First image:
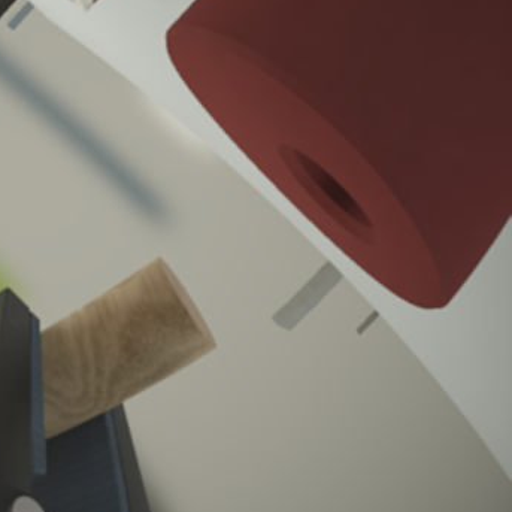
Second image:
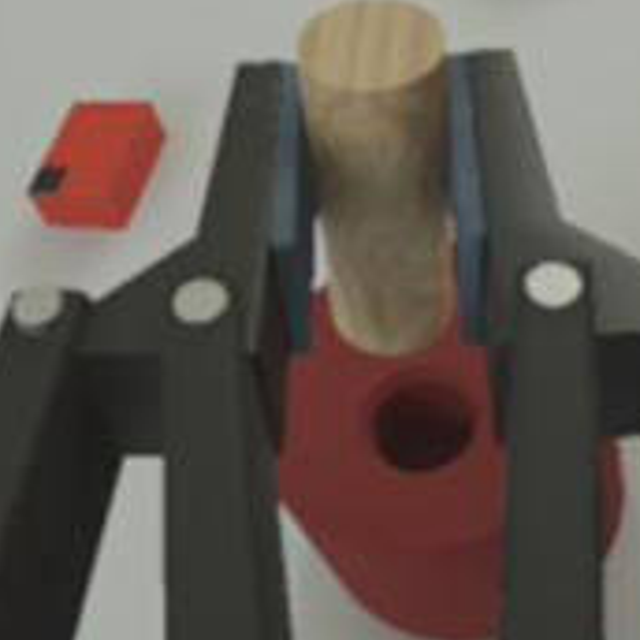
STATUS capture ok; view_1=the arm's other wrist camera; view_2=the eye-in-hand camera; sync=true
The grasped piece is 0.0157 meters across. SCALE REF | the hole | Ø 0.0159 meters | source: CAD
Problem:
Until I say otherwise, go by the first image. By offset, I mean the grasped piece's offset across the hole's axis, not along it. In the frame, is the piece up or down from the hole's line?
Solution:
It's up from the line in the frame.

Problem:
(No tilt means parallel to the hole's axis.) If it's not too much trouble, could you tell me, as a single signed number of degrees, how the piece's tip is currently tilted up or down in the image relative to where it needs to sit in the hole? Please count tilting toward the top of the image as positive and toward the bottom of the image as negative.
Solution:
-9.0°

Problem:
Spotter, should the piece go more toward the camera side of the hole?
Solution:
Yes

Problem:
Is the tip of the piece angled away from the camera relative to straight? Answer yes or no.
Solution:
yes
